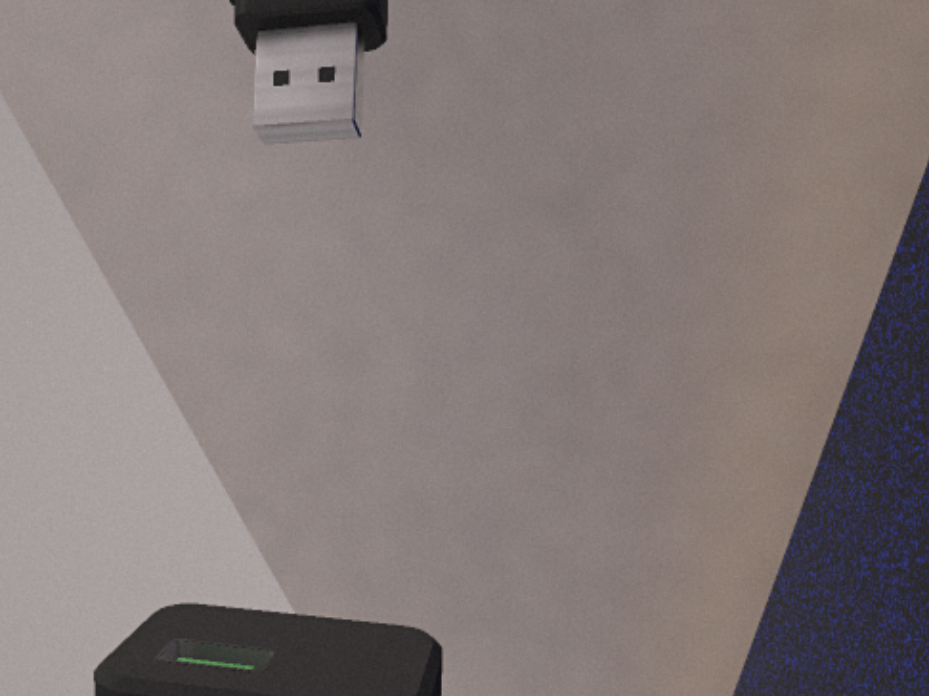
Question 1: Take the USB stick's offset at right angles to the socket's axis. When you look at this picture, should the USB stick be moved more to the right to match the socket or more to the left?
left
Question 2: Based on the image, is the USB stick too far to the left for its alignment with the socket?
No
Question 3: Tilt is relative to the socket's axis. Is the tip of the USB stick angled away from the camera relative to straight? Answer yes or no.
no
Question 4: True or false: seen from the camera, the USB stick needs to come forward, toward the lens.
True
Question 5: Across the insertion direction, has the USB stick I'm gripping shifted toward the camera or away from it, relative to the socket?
It has shifted away from the camera.
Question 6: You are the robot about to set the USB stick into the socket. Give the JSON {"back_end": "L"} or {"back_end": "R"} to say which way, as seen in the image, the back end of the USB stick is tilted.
{"back_end": "R"}
